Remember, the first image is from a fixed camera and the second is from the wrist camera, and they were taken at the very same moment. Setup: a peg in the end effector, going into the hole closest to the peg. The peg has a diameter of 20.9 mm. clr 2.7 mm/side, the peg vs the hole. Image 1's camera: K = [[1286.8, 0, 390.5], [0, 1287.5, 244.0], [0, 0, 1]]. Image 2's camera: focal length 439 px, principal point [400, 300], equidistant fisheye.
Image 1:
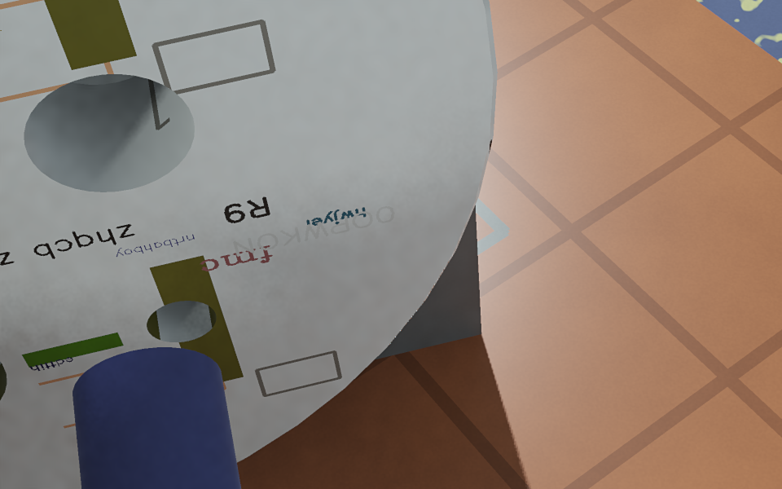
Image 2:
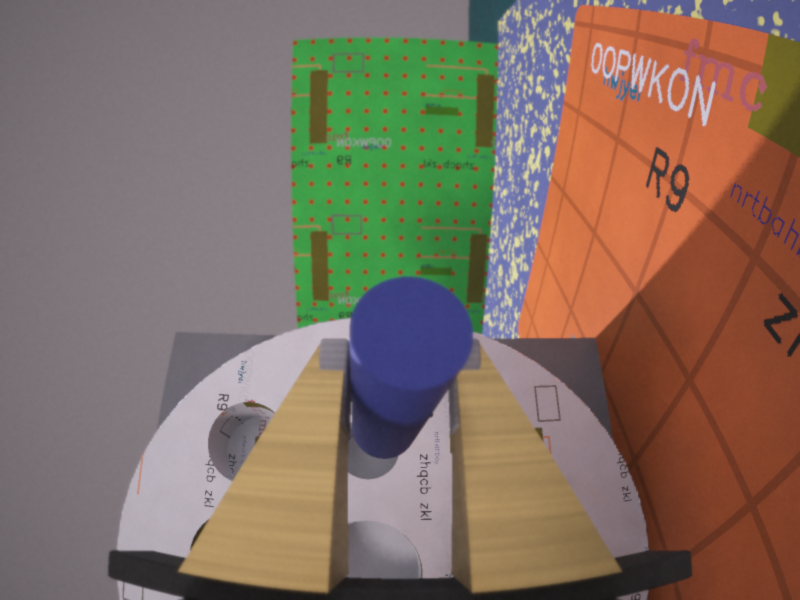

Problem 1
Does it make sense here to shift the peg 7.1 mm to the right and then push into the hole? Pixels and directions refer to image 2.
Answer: Not yet. That move goes the wrong way. Swing the peg's back end 4 degrees to the left, pivoting on its leading end. Shift the peg 7.1 mm to the left. Then guide it straight in.
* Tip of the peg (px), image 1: [148, 386]
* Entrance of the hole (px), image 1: [110, 135]
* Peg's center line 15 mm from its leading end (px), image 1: [161, 482]
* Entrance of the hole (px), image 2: [367, 448]
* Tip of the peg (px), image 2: [384, 427]
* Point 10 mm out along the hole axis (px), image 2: [366, 444]
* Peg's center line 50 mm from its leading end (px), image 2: [398, 378]
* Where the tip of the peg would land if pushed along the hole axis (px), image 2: [384, 449]
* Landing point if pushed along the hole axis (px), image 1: [119, 165]
